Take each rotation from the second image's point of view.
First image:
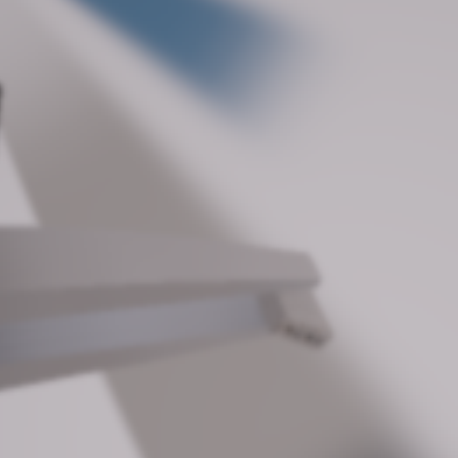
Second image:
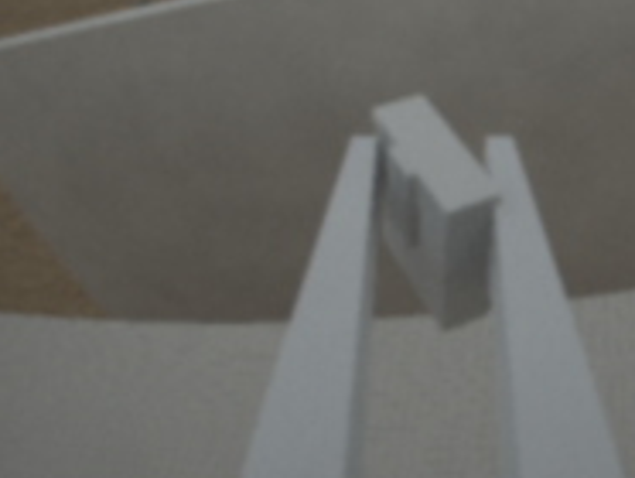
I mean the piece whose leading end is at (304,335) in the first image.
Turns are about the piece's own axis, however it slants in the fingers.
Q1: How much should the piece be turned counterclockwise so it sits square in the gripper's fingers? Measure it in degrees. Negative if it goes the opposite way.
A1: -26
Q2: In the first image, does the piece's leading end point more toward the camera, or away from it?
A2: Toward
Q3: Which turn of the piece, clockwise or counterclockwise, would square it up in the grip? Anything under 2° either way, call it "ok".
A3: Clockwise
